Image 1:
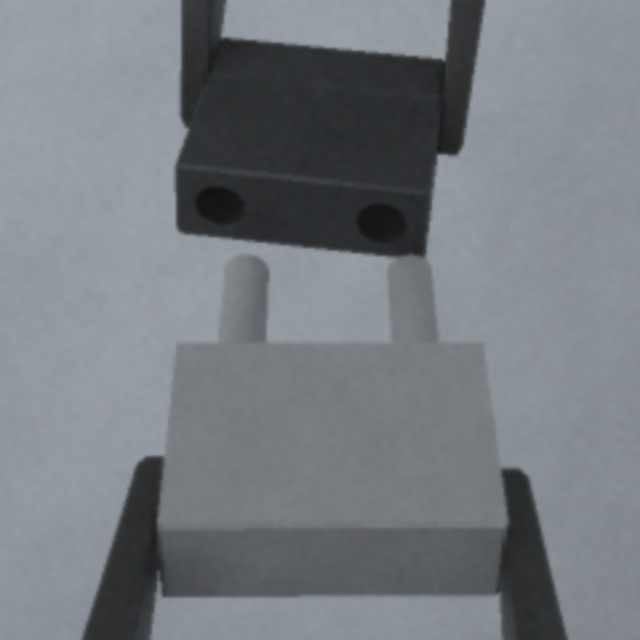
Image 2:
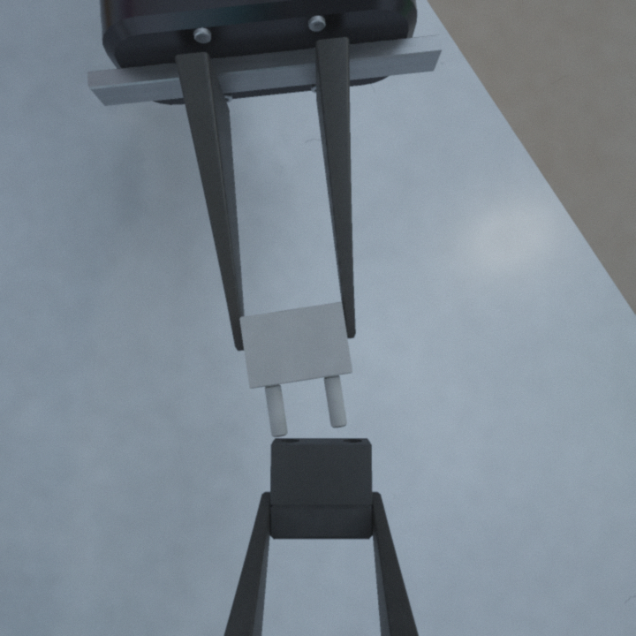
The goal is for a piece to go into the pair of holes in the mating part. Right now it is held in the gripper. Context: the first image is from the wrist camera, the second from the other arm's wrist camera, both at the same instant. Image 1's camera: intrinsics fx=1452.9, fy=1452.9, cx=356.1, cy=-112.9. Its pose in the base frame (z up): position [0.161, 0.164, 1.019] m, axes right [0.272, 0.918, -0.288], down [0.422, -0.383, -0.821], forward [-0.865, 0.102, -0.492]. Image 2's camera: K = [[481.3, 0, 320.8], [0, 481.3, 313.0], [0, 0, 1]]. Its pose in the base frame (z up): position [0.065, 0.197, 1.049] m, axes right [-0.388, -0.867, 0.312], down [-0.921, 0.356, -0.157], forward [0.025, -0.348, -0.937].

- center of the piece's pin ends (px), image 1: (328, 268)
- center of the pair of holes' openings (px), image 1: (300, 214)
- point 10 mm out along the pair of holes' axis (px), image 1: (285, 277)
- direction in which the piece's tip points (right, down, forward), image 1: [-0.03, -0.48, 0.88]
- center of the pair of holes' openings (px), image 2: (321, 440)
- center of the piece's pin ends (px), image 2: (309, 431)
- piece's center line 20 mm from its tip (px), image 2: (300, 366)
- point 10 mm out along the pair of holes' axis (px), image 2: (321, 406)
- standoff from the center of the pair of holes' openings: 1.9 mm
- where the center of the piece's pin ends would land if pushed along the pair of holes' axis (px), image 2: (309, 437)
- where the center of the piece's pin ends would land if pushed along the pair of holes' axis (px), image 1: (330, 256)
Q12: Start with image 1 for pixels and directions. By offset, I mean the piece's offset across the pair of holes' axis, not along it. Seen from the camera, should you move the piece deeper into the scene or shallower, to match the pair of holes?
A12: Shallower
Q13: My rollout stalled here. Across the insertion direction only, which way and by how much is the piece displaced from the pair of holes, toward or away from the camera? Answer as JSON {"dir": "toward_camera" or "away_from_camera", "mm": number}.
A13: {"dir": "away_from_camera", "mm": 5.2}
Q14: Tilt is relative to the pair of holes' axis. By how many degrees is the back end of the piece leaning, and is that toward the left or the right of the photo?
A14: 9°, toward the right.
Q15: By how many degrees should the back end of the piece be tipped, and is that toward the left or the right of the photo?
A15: 9°, toward the left.
